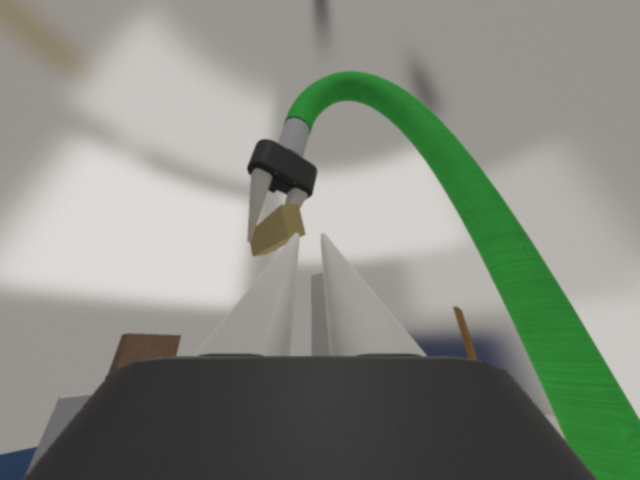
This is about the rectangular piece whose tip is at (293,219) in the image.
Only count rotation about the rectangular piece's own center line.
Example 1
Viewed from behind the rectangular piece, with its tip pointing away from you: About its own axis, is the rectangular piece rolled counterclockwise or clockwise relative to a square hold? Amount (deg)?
Clockwise, 28.1°

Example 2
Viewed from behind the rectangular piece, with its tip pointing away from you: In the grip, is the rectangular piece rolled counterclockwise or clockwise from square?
Clockwise
